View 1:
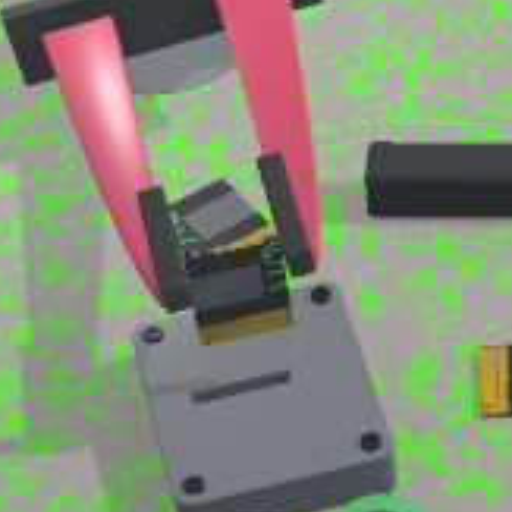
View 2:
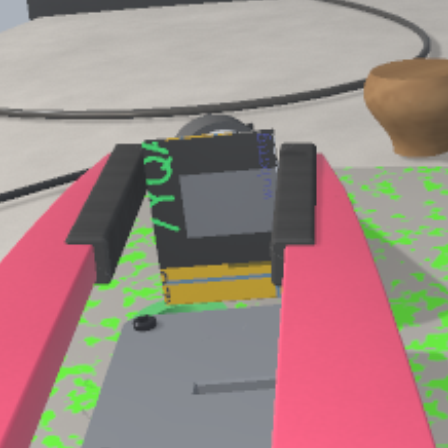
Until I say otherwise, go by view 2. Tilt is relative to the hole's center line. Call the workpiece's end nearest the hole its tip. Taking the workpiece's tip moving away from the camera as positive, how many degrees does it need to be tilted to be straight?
2°
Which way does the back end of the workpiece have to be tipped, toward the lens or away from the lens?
Toward the lens
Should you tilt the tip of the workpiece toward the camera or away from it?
away
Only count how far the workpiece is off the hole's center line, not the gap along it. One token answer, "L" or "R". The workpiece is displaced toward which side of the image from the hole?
L
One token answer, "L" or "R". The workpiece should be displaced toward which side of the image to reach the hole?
R
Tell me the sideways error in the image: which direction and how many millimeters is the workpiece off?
Left, 4 mm
